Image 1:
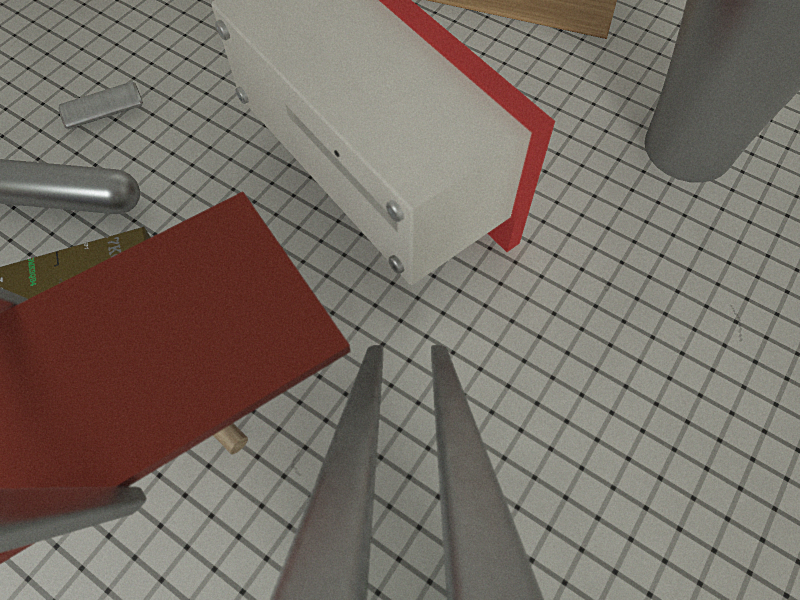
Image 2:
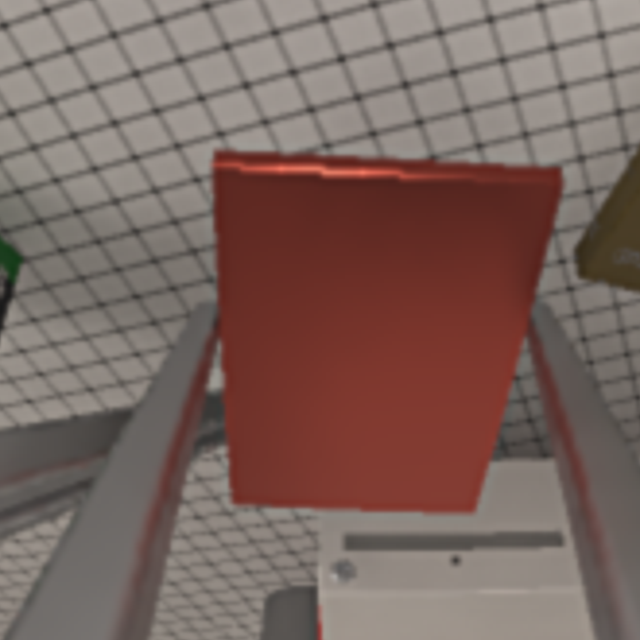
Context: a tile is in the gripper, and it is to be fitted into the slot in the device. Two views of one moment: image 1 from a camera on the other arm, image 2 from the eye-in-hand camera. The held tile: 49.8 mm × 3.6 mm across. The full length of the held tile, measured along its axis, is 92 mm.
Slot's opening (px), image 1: [339, 165]
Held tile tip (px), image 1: [294, 267]
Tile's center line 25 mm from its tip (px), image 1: [196, 320]
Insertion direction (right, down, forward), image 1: [0.79, -0.55, 0.28]
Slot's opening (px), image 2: [454, 541]
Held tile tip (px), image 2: [353, 503]
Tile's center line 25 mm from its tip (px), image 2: [361, 435]
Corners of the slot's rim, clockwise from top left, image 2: [344, 534], [562, 530], [564, 546], [343, 551]
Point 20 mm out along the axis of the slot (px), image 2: [460, 496]
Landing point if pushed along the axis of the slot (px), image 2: [355, 567]
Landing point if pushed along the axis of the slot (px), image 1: [390, 205]
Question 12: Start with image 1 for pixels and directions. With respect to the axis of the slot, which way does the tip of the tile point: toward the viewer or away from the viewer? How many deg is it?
2° toward
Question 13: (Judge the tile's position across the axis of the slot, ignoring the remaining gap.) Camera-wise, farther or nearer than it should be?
Nearer
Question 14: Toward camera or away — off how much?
17.8 mm toward the camera.
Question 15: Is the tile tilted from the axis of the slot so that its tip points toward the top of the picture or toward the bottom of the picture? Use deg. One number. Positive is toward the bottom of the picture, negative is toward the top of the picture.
+4
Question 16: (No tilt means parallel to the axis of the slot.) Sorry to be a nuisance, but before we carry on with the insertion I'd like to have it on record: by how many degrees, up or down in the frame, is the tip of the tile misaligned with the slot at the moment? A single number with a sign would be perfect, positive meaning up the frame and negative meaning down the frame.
-4°
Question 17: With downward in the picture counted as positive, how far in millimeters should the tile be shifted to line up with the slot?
-15.3 mm
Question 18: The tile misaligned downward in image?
Yes
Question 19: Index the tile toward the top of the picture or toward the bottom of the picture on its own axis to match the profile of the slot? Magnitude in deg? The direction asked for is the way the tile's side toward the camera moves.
0°
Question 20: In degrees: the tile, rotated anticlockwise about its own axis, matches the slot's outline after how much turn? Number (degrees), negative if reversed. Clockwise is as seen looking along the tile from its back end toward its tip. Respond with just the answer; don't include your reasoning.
0
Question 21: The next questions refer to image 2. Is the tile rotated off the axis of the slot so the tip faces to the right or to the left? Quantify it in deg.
4° left
